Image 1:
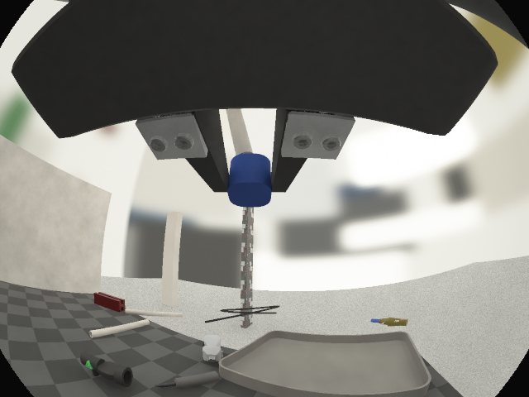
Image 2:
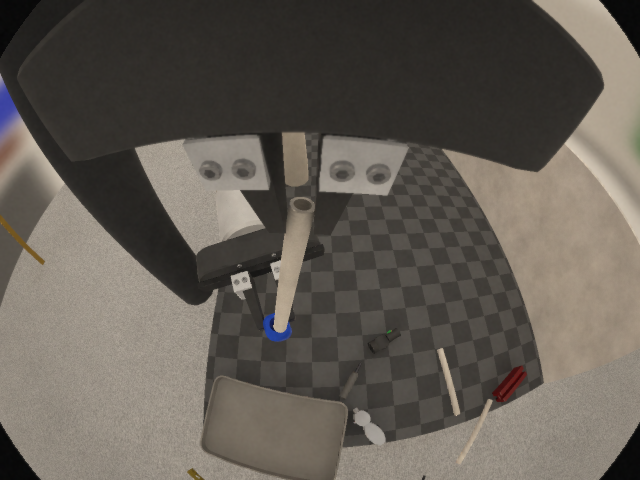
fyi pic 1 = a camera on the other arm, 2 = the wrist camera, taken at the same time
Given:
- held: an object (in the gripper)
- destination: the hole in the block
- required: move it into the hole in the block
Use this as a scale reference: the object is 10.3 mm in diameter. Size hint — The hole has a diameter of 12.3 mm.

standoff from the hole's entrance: 8.4 mm

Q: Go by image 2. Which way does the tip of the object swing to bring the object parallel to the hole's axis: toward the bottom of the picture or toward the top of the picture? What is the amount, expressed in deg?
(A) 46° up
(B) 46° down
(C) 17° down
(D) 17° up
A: D

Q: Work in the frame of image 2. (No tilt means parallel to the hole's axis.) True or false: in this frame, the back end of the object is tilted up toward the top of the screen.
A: True
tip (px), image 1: (245, 156)

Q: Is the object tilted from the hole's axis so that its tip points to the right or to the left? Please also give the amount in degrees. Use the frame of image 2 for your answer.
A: left, 9°

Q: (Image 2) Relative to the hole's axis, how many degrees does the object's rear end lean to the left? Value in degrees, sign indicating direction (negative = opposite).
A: -9
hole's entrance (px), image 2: (276, 324)
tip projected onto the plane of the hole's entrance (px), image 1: (244, 167)
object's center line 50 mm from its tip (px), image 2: (285, 296)

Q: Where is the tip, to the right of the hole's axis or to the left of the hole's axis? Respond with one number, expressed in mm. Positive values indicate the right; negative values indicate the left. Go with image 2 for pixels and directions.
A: 4.0
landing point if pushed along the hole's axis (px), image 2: (281, 327)
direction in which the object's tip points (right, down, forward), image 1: [0.25, 0.93, -0.28]
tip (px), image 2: (280, 326)
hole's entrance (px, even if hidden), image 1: (249, 162)

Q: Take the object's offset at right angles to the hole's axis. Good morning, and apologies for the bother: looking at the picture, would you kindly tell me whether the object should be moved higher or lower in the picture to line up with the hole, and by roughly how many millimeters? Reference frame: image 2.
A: Higher, by 2.8 mm

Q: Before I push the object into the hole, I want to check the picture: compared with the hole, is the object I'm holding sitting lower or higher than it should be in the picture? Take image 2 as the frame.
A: lower
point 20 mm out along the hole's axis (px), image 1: (250, 138)
